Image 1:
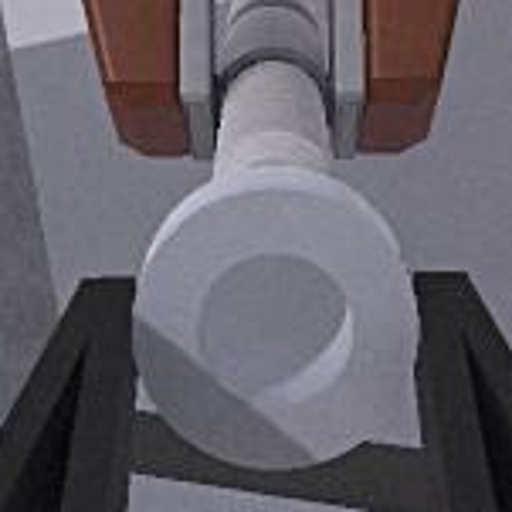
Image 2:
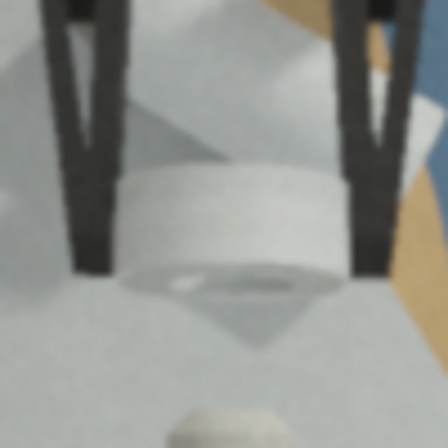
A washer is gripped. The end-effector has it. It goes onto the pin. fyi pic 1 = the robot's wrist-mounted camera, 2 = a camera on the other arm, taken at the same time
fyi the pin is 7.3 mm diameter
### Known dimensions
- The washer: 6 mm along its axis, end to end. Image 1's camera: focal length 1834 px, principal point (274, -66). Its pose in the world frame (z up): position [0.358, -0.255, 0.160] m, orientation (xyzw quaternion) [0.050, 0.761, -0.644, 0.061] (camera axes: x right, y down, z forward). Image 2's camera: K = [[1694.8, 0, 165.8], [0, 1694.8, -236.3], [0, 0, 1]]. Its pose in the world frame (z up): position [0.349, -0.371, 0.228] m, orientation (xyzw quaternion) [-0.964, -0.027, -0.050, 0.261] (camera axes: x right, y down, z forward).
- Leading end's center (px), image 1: (274, 297)
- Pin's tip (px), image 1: (273, 198)
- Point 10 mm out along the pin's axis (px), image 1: (274, 241)
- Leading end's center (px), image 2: (231, 285)
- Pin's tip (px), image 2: (231, 412)
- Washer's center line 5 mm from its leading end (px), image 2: (231, 200)
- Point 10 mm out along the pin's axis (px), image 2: (231, 230)
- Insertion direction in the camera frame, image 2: [-0.02, 0.90, -0.43]
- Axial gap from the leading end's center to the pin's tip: 7.4 mm
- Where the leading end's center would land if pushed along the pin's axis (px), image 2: (231, 417)
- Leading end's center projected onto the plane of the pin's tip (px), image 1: (274, 262)

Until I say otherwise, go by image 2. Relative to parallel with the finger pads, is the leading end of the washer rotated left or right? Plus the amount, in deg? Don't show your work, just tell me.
0 degrees

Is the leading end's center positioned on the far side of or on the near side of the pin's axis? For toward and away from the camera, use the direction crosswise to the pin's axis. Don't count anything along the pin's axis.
Far side
